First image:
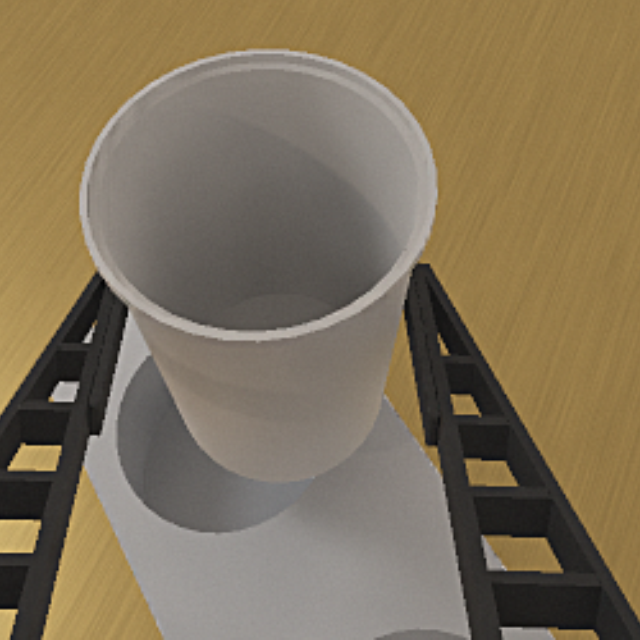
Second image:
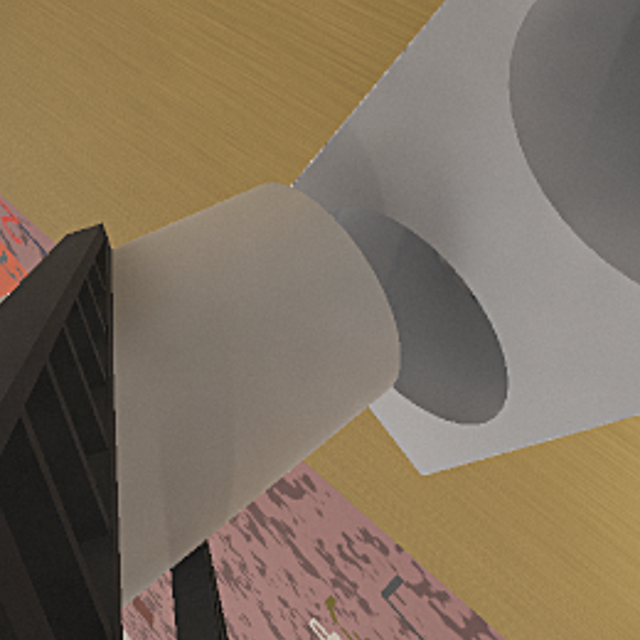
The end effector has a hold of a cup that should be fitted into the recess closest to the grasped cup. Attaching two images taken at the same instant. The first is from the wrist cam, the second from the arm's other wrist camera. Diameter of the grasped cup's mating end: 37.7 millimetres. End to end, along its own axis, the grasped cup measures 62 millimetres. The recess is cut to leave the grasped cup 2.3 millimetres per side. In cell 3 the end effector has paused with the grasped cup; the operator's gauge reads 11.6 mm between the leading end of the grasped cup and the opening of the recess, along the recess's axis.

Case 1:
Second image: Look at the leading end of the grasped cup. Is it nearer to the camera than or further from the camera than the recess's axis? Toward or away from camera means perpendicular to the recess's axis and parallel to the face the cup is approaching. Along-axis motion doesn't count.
Nearer

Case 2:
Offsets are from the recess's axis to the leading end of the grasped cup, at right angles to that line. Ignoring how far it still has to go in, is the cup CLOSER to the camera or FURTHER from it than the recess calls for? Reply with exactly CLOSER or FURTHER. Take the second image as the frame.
CLOSER

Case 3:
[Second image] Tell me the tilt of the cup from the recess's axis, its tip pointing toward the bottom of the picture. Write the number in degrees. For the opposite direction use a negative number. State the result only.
4
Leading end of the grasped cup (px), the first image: (280, 381)
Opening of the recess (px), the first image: (223, 419)
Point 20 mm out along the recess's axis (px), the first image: (205, 373)
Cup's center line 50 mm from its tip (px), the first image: (262, 225)
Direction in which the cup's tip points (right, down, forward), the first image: [0.07, 0.70, 0.71]
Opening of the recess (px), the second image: (403, 318)
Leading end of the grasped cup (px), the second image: (316, 291)
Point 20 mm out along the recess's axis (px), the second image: (312, 387)
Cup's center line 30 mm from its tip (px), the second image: (159, 386)
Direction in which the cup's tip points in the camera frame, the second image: [0.83, -0.48, 0.28]
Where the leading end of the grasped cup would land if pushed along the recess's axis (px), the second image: (370, 252)
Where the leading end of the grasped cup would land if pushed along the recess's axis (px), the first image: (287, 407)
